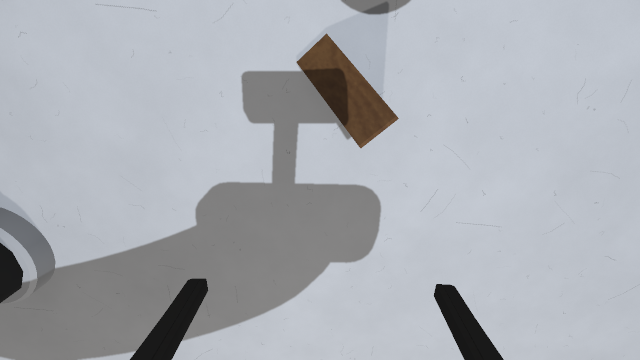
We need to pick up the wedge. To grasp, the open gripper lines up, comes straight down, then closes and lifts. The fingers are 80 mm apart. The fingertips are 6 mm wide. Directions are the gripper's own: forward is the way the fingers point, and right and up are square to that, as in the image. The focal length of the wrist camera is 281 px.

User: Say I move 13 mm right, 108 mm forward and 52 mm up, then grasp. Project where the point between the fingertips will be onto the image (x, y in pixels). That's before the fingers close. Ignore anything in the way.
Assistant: (345, 101)

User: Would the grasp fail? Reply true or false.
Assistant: false

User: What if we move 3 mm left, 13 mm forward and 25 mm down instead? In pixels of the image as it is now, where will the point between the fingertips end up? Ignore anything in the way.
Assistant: (312, 309)

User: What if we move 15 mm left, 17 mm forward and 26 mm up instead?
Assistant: (282, 199)
